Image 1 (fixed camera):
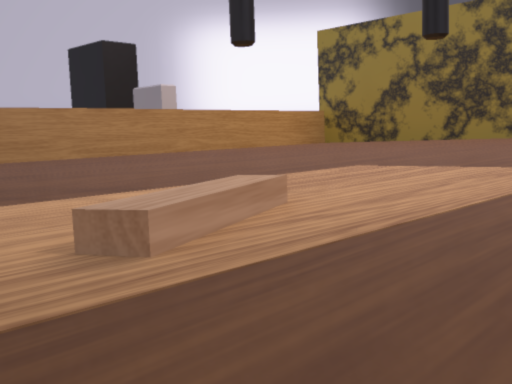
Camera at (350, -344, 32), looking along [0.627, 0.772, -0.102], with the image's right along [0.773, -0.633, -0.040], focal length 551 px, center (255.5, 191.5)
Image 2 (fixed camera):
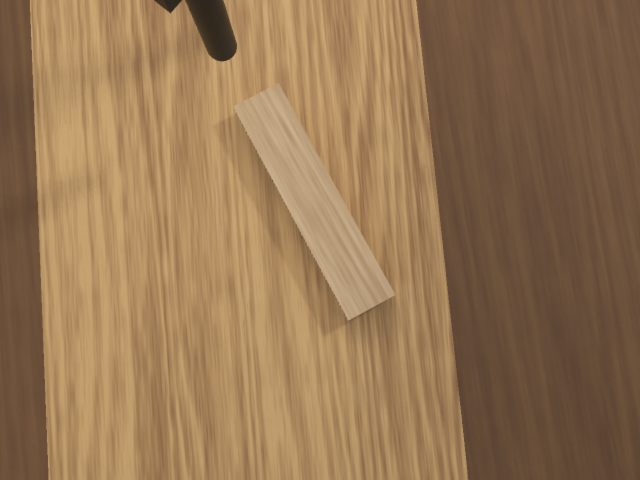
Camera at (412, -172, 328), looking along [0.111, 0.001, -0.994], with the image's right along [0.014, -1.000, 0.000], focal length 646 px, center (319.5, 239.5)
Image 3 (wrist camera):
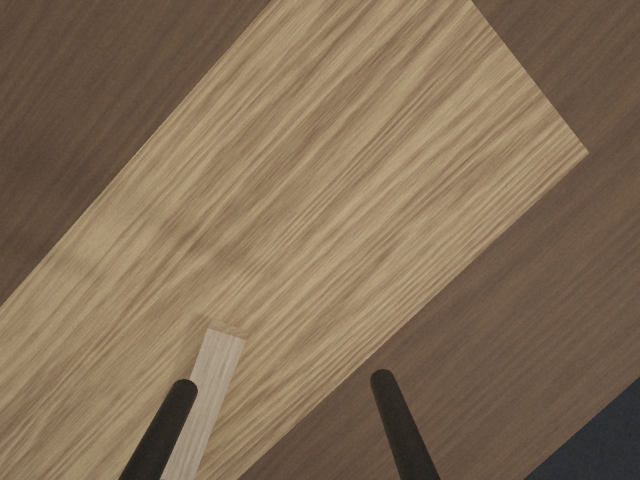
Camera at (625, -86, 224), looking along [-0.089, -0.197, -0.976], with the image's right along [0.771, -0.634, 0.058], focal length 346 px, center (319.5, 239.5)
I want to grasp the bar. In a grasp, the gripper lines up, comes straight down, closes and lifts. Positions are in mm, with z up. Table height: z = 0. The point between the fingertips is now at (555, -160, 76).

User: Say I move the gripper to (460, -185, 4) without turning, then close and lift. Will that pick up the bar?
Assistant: Yes.

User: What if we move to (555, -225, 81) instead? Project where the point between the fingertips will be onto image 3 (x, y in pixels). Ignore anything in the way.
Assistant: (370, 477)

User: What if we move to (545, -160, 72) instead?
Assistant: (270, 390)

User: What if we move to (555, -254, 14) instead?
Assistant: (376, 419)

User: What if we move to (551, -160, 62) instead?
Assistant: (281, 372)

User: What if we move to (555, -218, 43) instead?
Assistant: (350, 414)

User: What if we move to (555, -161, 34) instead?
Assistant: (289, 341)

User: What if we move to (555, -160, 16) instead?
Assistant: (288, 327)

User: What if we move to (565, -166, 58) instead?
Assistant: (308, 359)
